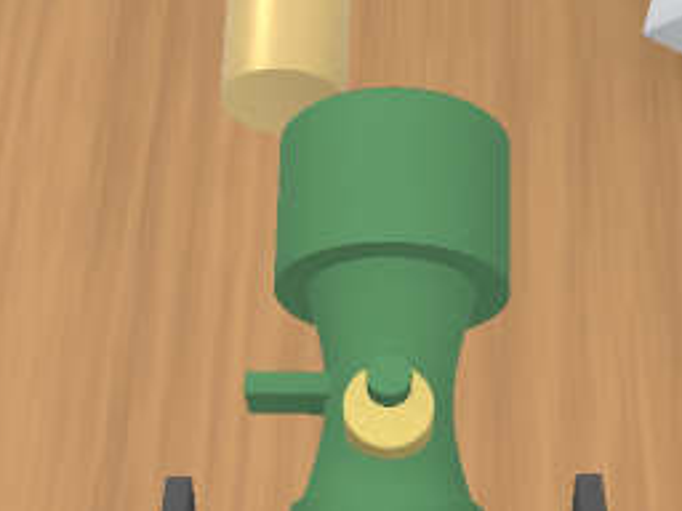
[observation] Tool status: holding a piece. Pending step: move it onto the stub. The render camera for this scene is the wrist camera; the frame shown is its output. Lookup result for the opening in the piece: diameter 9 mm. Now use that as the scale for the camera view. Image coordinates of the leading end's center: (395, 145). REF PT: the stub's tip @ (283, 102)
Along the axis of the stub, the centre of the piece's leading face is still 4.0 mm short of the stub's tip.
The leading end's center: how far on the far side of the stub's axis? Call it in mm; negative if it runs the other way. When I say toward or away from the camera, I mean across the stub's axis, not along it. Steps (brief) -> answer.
Leading end at (395, 145), stub at (283, 102)
Gap along the axis ≈ 4.0 mm
Pushed straight on, it lands at (397, 90)
Its miss has a component of 18.9 px toward the camera
Scale that way ≈ 7.97 px/mm
Offset = 18.9 / 7.97 = 2.4 mm
Answer: -2.4

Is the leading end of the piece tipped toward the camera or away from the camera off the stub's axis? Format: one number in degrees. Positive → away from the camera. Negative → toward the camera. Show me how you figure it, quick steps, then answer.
If it were straight, the piece would be seen about 61° from end-on
It's seen about 61° from end-on
Its back end leans 61 - 61 = 0°
Answer: 0

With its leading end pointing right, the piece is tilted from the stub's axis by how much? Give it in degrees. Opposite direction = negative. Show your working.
Leading end at (395, 145)
20 mm back along its center line: (388, 436)
If it were straight, that would be at (383, 435)
The difference has a component of 5.2 px right
At about 16.31 px/mm, that's 5.2 / 16.31 = 0.3 mm
Its back end leans asin(0.3 / 20) = 1° that way, so its leading end points left
Answer: -1

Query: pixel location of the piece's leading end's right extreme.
(509, 149)

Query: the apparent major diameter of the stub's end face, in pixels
125

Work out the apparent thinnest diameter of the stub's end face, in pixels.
65

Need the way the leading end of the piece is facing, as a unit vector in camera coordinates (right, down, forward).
[0.02, -0.95, 0.30]
